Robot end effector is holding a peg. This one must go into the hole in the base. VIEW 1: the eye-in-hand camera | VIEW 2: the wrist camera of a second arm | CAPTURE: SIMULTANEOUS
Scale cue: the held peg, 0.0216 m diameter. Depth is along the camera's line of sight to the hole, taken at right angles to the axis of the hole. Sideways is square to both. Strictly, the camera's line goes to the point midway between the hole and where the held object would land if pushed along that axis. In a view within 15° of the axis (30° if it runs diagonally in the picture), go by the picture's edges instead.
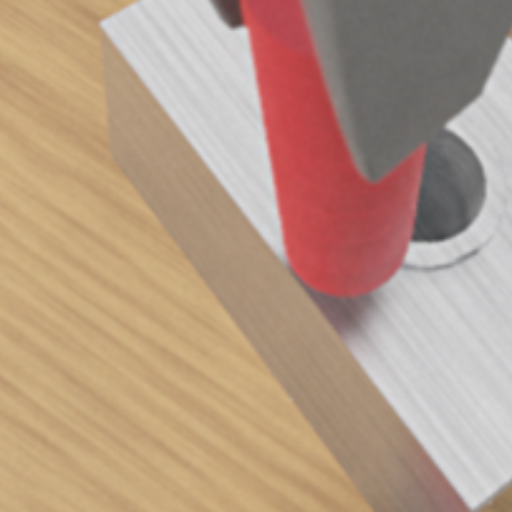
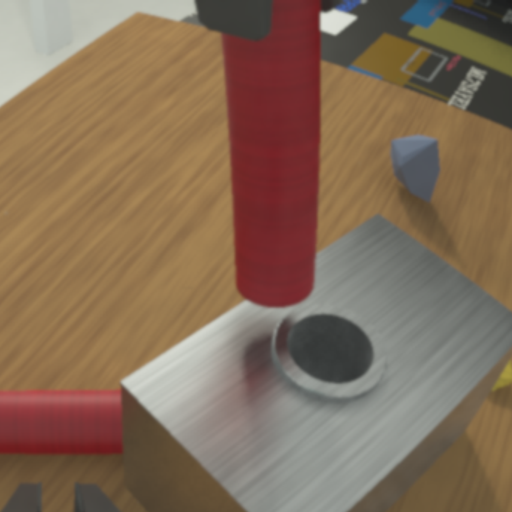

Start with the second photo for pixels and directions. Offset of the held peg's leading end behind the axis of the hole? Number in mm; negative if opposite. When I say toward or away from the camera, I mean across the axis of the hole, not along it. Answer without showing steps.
+8
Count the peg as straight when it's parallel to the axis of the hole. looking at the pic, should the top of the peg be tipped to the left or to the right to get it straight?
right
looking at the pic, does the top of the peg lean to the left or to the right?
left
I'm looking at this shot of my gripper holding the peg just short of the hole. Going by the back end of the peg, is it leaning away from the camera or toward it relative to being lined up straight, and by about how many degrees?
Away from the camera, 4°
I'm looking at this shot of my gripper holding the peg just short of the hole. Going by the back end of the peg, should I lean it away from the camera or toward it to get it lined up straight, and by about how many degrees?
Toward the camera, 4°
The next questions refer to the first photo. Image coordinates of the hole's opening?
(420,180)
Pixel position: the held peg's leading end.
(346,233)
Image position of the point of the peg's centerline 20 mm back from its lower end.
(346,197)
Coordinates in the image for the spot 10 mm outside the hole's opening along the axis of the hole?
(430,157)
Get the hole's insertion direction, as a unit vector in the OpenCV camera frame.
[-0.12, 0.45, 0.88]
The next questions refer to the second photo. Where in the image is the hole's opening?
(331,347)
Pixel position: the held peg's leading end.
(274,282)
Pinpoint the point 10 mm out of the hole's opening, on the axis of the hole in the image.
(338,323)
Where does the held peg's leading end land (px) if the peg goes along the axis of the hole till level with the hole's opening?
(269,307)
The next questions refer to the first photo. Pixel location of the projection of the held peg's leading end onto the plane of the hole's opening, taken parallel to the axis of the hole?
(339,255)
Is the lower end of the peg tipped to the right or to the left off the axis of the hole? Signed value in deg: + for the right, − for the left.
+5
